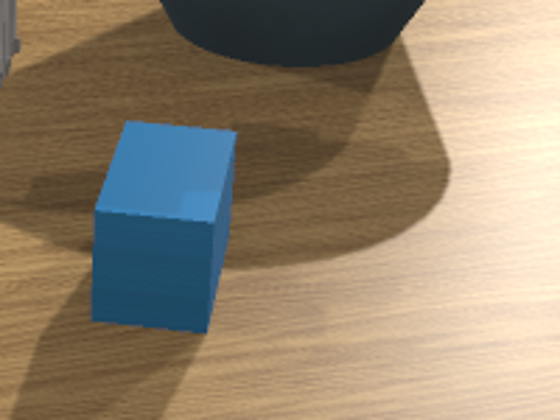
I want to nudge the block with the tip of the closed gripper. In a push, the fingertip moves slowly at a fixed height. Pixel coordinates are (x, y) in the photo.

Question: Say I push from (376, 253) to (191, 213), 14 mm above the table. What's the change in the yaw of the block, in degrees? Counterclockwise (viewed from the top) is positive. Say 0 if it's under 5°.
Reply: 19
